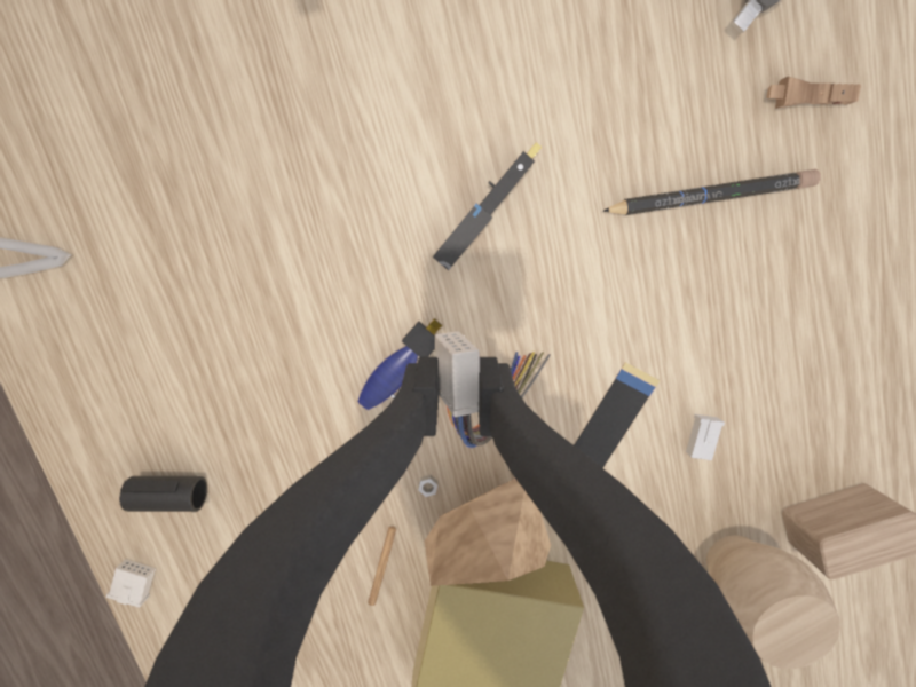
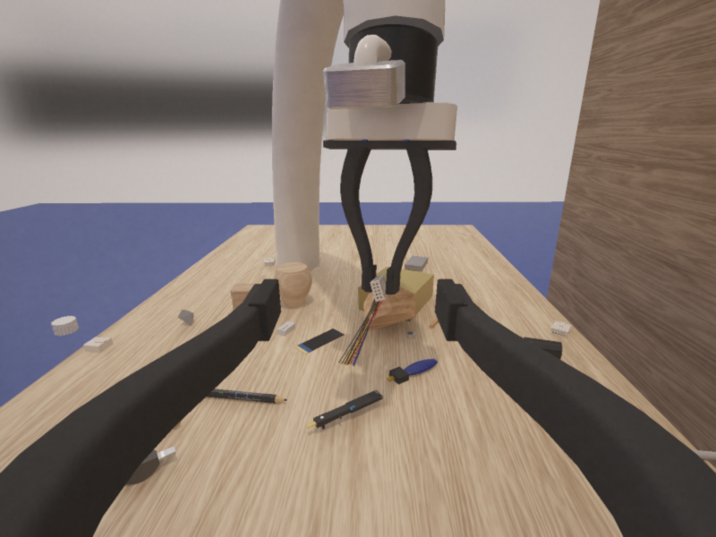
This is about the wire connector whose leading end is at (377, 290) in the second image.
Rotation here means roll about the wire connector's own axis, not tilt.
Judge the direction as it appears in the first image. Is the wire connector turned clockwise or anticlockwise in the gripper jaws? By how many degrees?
Anticlockwise, 20°
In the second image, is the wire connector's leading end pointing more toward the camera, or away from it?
Toward
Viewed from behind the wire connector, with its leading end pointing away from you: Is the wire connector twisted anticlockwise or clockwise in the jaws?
Clockwise
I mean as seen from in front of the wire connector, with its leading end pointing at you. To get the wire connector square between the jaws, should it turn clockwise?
Yes
